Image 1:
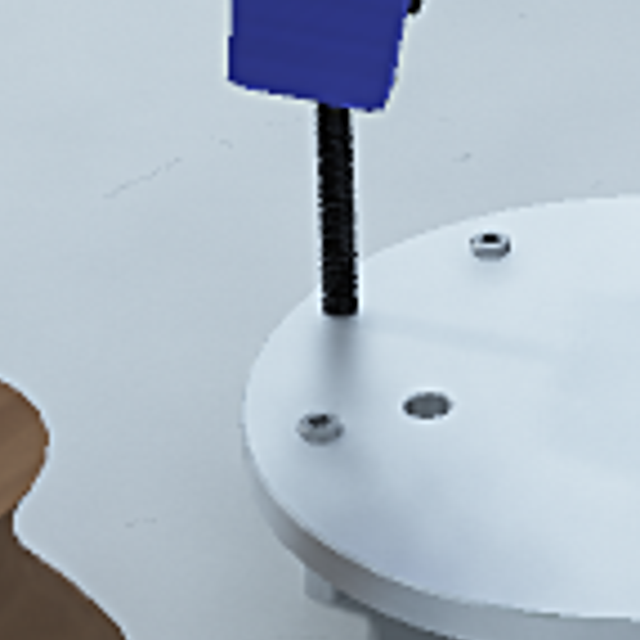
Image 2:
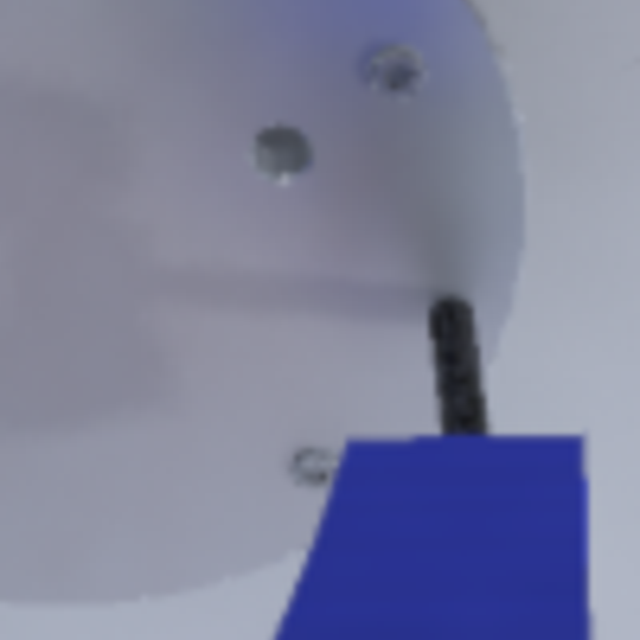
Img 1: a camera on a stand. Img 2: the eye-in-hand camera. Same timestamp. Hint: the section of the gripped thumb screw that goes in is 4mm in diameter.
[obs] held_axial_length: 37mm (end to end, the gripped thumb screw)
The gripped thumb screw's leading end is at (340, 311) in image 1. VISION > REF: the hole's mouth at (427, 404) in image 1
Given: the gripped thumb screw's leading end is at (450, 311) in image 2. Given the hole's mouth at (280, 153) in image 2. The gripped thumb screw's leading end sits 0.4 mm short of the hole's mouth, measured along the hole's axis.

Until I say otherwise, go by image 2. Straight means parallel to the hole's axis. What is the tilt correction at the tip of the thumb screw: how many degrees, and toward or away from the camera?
7° away from the camera
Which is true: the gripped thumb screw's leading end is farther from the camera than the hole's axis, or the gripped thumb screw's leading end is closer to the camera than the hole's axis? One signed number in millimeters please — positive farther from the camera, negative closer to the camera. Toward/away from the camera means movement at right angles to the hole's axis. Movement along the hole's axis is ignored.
+16
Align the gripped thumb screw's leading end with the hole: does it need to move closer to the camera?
Yes
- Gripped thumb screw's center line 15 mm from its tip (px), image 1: (335, 177)
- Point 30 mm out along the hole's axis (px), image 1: (417, 140)
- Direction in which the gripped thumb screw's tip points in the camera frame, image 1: [0.02, 0.96, 0.29]
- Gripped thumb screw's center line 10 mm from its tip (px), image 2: (460, 392)
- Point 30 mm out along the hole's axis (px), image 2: (270, 376)
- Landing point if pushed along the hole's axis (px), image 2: (450, 309)
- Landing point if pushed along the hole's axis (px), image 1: (340, 314)
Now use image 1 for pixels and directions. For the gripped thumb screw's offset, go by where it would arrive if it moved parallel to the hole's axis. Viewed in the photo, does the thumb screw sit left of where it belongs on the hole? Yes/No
Yes
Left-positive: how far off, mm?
9 mm
